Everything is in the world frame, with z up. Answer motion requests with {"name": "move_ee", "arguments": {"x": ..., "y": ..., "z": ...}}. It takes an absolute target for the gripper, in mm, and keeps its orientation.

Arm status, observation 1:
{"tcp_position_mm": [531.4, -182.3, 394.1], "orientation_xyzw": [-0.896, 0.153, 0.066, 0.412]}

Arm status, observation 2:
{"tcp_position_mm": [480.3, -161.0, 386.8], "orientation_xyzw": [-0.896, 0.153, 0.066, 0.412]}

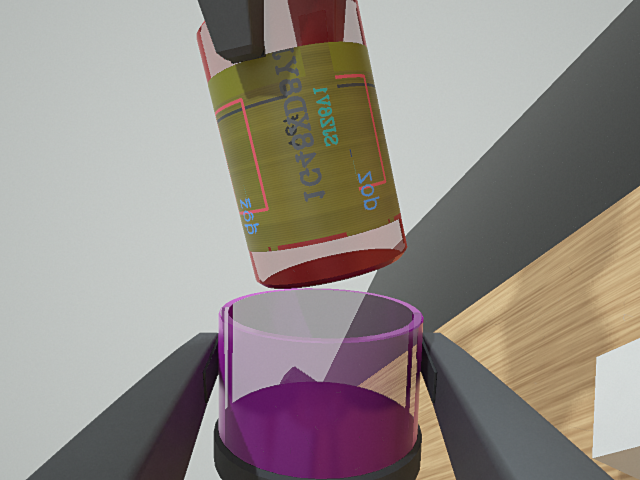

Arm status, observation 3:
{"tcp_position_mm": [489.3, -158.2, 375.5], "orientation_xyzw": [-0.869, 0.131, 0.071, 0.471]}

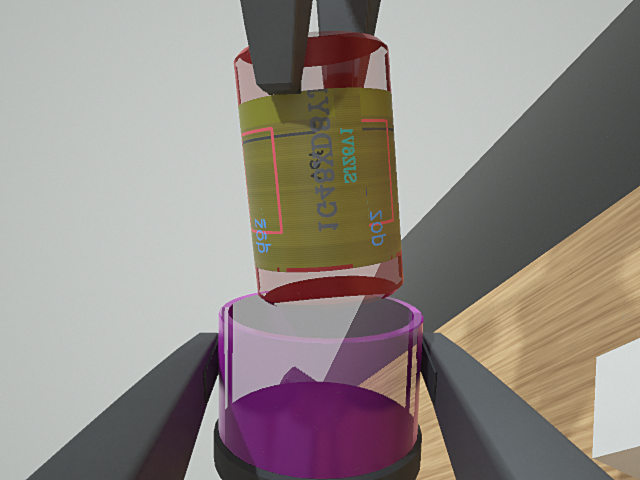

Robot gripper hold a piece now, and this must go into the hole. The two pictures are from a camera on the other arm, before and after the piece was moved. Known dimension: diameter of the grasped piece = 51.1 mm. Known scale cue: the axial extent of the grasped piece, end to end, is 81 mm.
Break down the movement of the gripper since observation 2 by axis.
[9.0, 2.8, -11.3]
